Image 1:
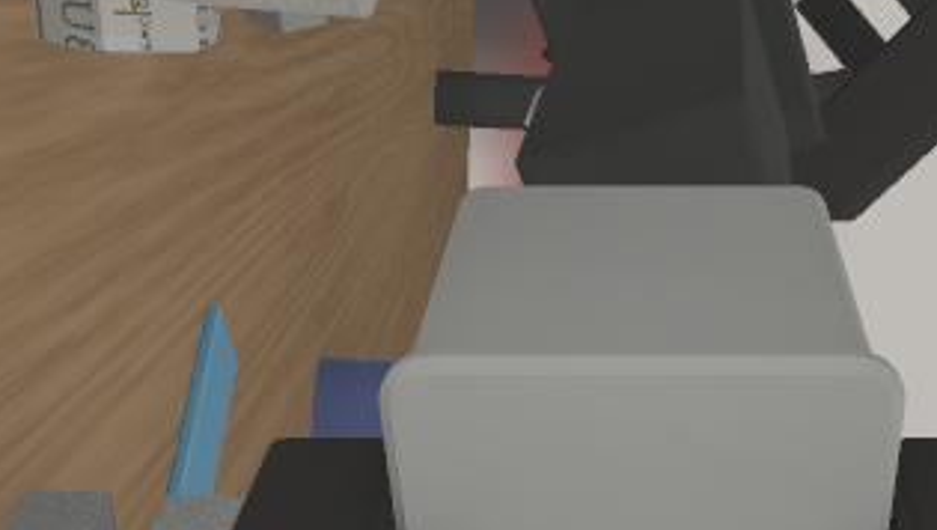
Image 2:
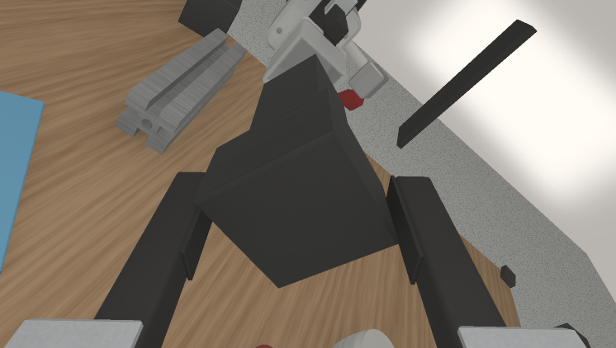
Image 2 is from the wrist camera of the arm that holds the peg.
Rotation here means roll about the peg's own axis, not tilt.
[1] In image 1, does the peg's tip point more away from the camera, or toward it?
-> toward
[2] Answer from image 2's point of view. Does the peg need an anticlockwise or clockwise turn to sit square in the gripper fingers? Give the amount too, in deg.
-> clockwise, 31°
